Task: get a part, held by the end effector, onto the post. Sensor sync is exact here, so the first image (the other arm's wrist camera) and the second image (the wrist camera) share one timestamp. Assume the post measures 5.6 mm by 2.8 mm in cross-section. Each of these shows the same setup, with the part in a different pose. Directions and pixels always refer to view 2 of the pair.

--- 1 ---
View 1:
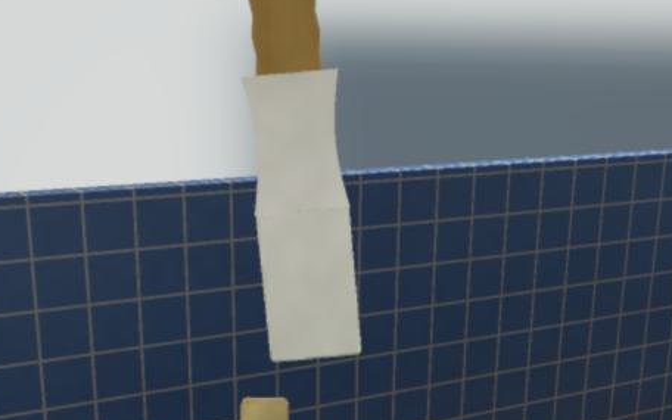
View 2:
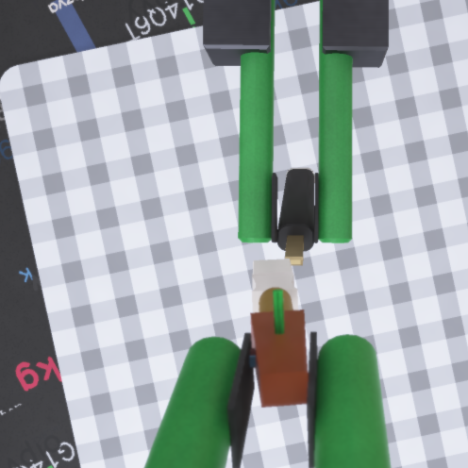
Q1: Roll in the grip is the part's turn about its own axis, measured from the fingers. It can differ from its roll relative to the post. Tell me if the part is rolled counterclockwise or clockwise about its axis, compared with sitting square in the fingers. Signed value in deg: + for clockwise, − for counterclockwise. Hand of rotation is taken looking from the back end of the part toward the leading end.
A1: -1
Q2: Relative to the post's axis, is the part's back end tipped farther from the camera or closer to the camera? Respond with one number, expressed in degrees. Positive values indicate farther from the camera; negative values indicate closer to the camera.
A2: -11
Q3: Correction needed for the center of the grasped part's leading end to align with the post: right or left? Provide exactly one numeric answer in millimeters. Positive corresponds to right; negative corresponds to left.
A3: 6
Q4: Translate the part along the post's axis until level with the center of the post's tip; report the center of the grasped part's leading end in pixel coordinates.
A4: (273, 265)

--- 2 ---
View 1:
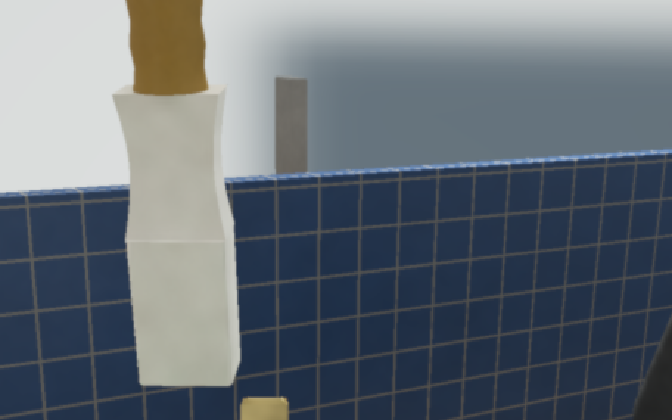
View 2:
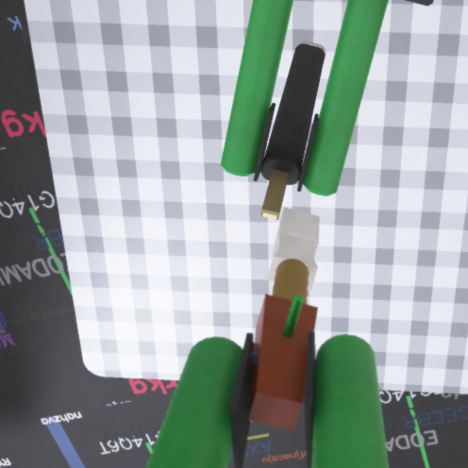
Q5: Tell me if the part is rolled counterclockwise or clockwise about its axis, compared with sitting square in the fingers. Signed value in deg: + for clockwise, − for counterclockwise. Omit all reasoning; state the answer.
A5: 17
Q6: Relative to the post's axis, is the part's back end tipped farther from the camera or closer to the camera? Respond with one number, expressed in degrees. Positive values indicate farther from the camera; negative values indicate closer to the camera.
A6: -22
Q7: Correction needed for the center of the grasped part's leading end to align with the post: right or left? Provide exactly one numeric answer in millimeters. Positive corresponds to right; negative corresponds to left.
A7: -9
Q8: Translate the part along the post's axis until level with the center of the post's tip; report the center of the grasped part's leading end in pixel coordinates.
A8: (299, 216)

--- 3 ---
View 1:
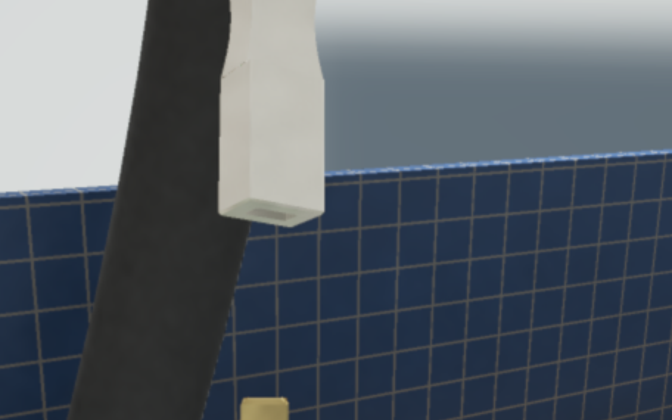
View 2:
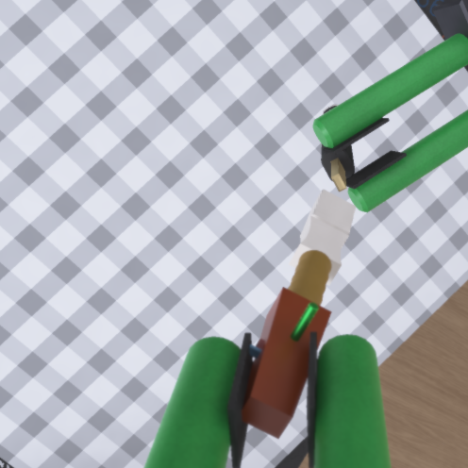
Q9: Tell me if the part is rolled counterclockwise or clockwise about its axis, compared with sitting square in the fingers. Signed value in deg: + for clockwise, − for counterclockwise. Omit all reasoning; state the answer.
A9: 28
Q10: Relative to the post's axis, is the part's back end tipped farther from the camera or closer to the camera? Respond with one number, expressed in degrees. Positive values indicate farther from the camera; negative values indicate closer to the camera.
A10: 4
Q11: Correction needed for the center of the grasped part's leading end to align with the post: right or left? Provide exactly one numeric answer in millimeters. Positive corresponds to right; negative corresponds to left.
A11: 2
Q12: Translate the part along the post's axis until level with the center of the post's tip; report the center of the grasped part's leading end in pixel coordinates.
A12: (332, 184)

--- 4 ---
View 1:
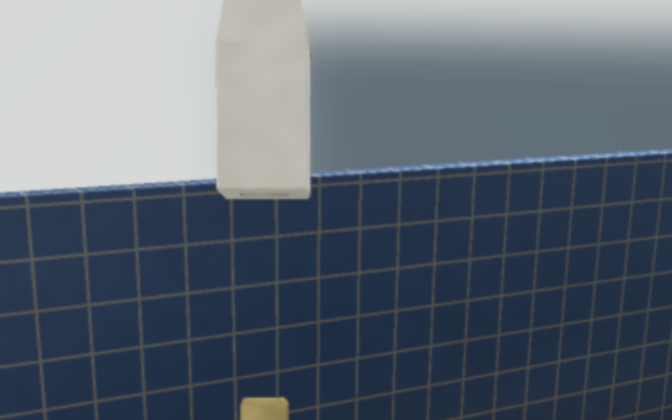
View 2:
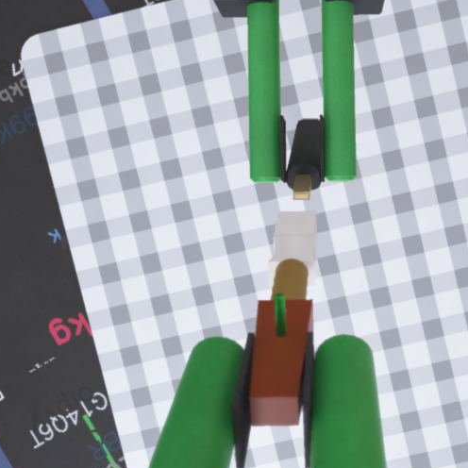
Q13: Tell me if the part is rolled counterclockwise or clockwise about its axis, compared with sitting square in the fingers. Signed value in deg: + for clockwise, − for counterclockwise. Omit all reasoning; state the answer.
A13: 0
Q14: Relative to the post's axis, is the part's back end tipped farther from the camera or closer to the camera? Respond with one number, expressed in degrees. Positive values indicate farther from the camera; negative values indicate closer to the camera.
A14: 0
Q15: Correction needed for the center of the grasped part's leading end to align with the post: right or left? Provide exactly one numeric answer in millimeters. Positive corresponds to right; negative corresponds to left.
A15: 0
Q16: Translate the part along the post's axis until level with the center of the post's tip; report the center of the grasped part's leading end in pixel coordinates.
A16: (301, 196)

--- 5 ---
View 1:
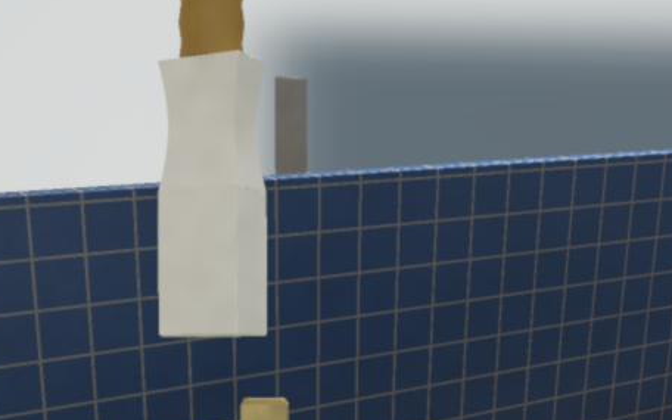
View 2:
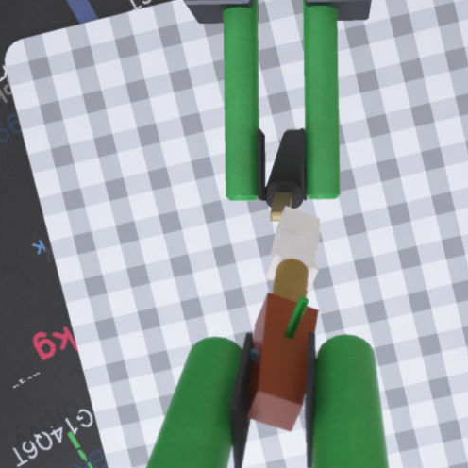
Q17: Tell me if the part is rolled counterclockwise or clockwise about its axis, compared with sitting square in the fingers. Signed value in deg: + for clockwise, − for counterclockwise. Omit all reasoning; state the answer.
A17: 23
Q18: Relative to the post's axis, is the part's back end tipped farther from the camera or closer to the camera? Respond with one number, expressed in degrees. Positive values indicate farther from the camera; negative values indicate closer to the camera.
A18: 0
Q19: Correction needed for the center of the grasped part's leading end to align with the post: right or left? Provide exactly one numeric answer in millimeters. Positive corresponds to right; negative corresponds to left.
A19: -6
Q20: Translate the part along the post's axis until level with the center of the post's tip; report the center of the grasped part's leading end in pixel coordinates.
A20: (299, 215)
